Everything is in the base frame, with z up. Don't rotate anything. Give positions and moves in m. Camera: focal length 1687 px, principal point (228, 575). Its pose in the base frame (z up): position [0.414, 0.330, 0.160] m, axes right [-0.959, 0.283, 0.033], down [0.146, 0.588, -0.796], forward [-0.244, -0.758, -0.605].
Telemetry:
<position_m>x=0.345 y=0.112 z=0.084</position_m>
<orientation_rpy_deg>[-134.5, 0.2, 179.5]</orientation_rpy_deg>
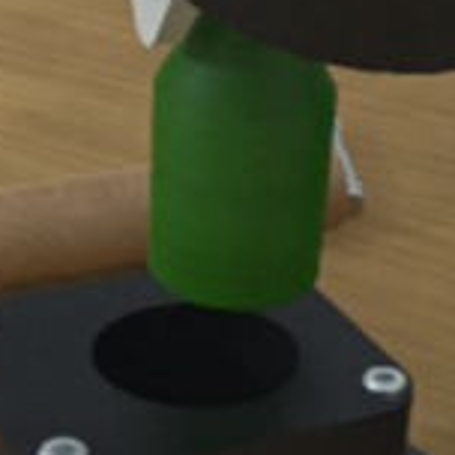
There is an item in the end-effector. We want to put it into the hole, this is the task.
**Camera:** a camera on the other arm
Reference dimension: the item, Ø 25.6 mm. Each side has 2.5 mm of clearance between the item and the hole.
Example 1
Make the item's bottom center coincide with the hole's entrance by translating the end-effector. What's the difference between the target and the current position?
x=0.009 y=0.011 z=-0.008
